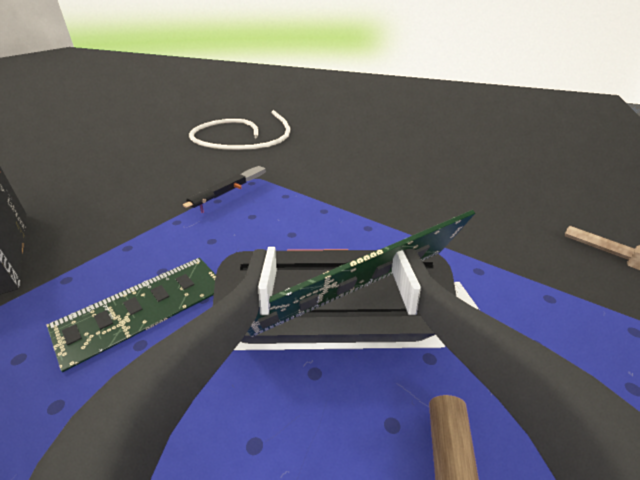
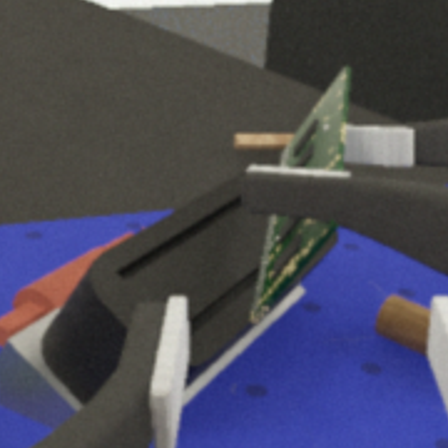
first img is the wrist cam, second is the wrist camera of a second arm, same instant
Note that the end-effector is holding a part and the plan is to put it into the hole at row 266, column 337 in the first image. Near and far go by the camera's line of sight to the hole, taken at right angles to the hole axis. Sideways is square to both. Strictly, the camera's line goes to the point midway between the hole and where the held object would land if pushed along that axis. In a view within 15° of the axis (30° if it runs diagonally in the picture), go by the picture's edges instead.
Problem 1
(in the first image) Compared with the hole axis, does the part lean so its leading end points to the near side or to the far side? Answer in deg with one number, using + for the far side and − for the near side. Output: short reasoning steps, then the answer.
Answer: If it were straight, the part would be seen about 16° from end-on
It's seen about 18° from end-on
Its tail end leans 18 - 16 = 2° to the far side, so its leading end points to the near side
=> -2
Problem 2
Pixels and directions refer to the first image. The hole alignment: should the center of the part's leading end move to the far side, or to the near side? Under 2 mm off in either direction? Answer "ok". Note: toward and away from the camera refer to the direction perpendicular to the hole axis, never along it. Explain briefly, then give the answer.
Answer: The first image: leading end at (350, 290), hole at (337, 266)
The second image: leading end at (271, 225), hole at (208, 220)
Let g be the gap along the axis, d the offset away from the first image's camera, and s the offset to the right in the first image
s ≈ 7.8 mm
In the first image it looks -8.1 mm out along the axis: 0.32 g + 0.94 d - 0.08 s = -8.1
In the second image it looks 9.2 mm out along the axis: 0.82 g + 0.29 d + 0.5 s = 9.2
Solving: g = 10.5 mm, d = -11.5 mm
=> far side
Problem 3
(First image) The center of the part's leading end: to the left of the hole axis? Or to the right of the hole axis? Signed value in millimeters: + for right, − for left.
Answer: +7.8
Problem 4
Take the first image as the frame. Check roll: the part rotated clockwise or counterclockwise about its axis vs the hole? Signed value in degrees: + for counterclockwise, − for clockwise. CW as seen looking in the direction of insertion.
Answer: +24
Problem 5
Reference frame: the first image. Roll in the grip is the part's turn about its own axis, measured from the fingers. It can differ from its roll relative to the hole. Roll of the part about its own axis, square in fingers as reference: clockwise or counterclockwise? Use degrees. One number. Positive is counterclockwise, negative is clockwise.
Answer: +25
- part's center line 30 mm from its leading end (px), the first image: (361, 262)
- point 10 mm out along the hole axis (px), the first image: (338, 258)
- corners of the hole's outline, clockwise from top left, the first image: (241, 263), (431, 261), (432, 268), (241, 270)
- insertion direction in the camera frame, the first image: [-0.01, 0.39, 0.92]
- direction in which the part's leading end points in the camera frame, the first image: [-0.02, 0.42, 0.91]
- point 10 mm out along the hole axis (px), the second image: (227, 196)
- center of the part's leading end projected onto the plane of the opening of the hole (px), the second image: (250, 250)
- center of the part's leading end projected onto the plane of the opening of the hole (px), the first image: (347, 297)
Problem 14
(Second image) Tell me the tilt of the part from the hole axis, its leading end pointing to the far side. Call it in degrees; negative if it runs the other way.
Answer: -1
